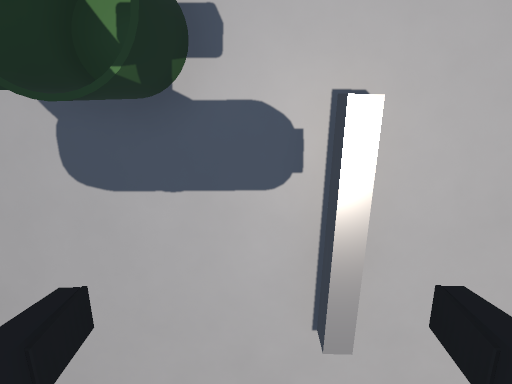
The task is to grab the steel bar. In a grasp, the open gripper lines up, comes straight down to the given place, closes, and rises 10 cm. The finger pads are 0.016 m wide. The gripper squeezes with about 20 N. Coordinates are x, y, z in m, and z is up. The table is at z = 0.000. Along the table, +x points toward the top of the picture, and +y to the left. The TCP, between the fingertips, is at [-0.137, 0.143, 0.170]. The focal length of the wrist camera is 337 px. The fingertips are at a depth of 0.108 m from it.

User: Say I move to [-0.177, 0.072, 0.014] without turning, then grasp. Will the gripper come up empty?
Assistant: No.

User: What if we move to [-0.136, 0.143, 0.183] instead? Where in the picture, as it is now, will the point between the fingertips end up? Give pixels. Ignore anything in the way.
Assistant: [260, 330]

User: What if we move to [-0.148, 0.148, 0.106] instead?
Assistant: [249, 249]
